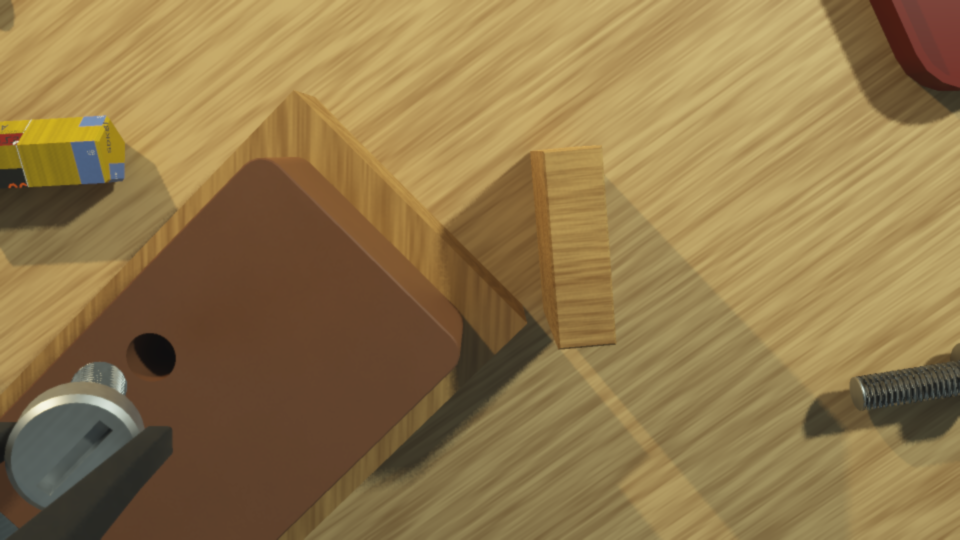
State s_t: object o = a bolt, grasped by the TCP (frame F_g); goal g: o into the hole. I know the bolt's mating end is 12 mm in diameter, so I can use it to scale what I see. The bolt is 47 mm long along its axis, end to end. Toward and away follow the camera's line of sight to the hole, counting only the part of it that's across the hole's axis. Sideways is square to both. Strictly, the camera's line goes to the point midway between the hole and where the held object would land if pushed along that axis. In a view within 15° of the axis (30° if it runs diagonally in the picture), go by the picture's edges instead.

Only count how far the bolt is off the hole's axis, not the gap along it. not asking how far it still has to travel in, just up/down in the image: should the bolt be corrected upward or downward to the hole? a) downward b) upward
a
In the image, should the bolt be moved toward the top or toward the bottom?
Bottom
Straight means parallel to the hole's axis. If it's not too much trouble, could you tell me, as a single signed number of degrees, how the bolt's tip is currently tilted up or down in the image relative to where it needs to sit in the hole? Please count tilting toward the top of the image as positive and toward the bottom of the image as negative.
+11°
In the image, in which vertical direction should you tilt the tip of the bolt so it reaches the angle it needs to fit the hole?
Down
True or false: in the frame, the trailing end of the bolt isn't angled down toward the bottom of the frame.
False
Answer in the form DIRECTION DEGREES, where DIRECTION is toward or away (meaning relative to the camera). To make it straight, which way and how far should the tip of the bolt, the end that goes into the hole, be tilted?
toward 15
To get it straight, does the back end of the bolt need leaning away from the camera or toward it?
Away from the camera
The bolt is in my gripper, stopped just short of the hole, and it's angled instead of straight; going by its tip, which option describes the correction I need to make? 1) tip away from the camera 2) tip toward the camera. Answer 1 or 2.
2
